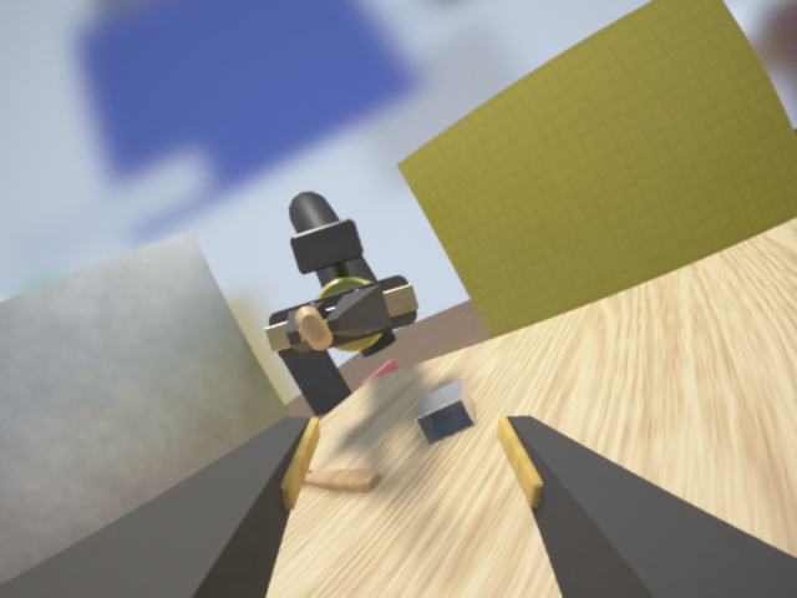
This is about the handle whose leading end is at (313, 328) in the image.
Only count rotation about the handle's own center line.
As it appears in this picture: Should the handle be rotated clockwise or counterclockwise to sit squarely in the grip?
Clockwise
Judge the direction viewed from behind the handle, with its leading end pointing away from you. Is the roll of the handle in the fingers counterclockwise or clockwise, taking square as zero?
Clockwise
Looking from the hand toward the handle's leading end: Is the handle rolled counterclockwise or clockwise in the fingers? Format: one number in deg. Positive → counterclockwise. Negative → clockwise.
-16
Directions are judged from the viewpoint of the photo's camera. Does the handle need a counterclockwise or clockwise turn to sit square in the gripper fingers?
Clockwise
